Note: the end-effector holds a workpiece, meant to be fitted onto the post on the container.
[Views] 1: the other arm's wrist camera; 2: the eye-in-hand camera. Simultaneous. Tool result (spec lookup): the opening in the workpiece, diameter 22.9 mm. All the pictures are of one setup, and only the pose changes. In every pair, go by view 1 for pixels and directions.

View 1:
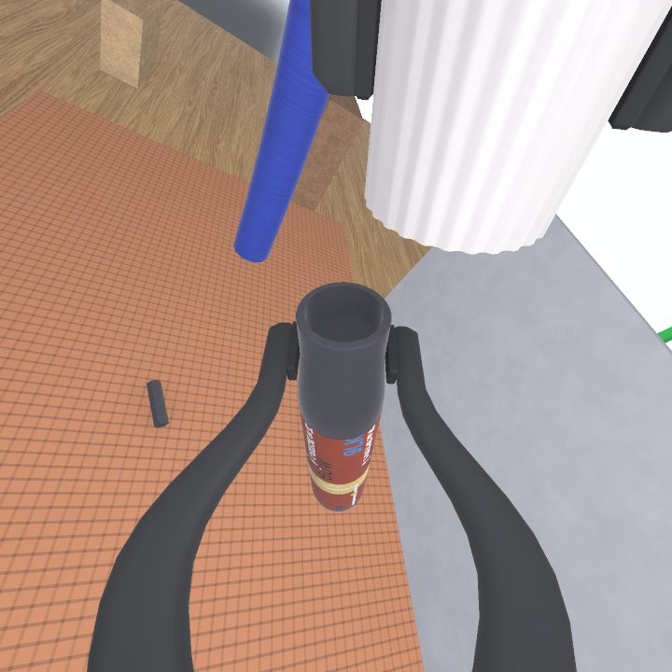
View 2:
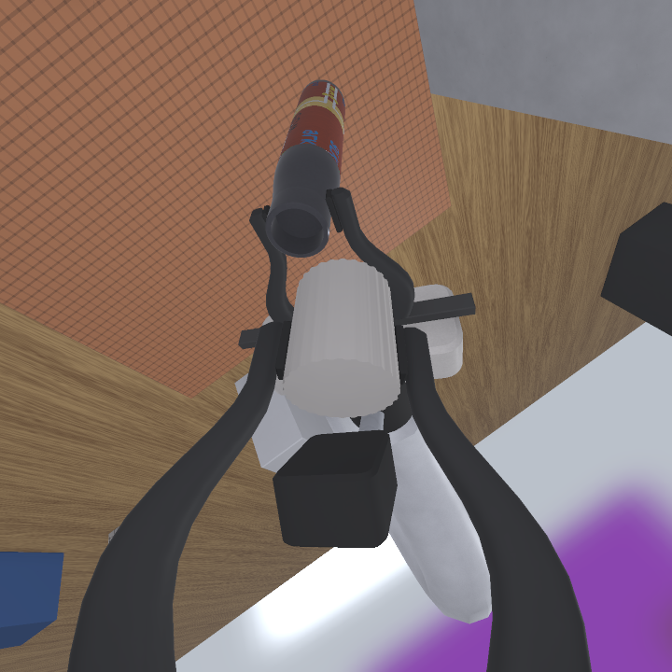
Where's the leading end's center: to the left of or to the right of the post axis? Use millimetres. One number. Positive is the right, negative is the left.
16.6

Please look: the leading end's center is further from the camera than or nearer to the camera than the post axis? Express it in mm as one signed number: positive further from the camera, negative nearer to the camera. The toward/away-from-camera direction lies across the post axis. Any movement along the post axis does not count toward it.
-2.8

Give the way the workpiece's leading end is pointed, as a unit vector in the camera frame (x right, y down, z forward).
[-0.03, 0.66, 0.75]

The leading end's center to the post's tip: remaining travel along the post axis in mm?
29.6 mm

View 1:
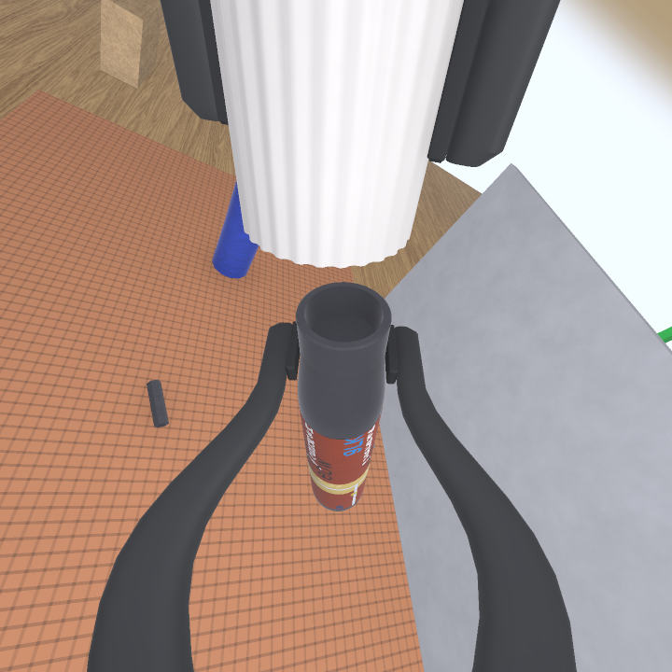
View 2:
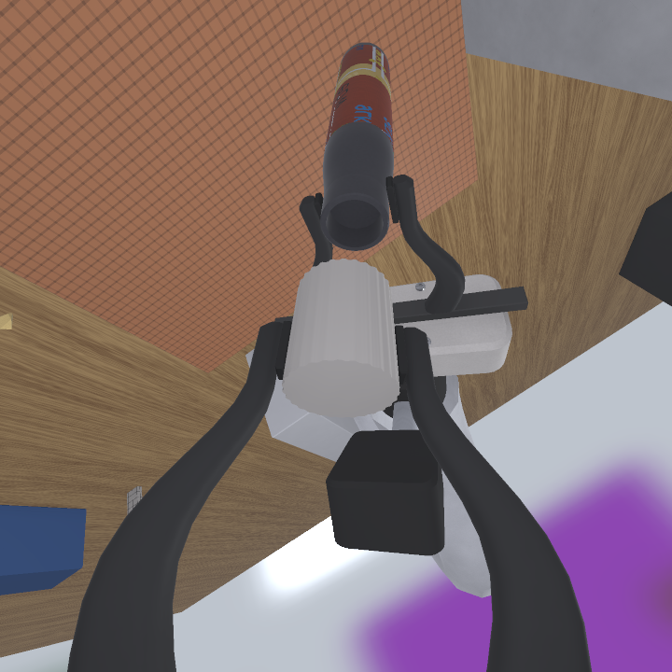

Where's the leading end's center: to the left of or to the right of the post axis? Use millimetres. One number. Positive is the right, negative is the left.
-3.2

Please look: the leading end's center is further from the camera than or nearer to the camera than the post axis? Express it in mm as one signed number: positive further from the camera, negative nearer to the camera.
-4.4

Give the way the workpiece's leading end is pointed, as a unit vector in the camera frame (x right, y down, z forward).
[-0.07, 0.71, 0.70]

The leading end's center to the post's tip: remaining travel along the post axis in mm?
25.2 mm

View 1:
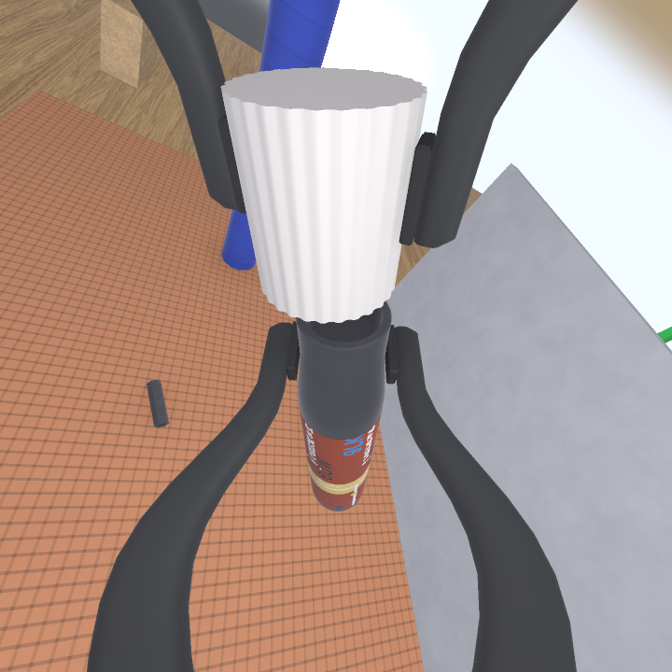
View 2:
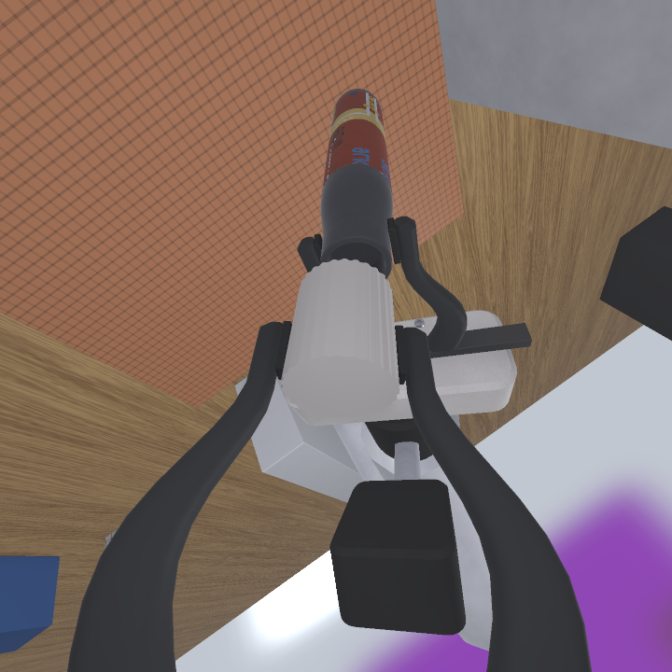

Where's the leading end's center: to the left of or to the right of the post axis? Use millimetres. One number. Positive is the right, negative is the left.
-3.4

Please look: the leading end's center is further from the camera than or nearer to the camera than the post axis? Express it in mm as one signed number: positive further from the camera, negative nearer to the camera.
-1.0

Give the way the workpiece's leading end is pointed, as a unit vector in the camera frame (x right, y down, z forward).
[-0.01, 0.69, 0.73]

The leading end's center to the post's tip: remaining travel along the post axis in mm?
11.0 mm

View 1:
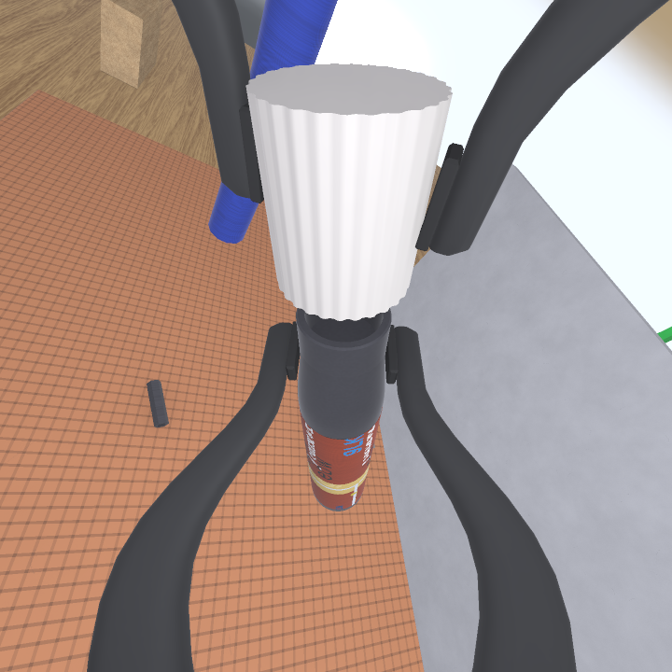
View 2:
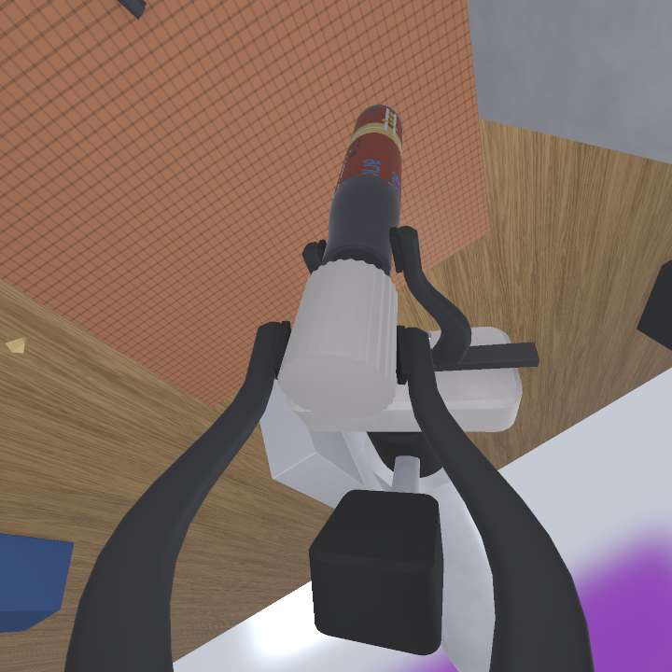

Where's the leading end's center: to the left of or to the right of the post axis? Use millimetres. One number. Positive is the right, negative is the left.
-0.3

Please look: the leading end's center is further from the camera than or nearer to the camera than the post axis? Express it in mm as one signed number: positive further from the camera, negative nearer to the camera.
0.0

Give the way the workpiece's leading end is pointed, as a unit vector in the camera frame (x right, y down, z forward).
[-0.02, 0.66, 0.75]

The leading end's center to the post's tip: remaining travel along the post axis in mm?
11.1 mm
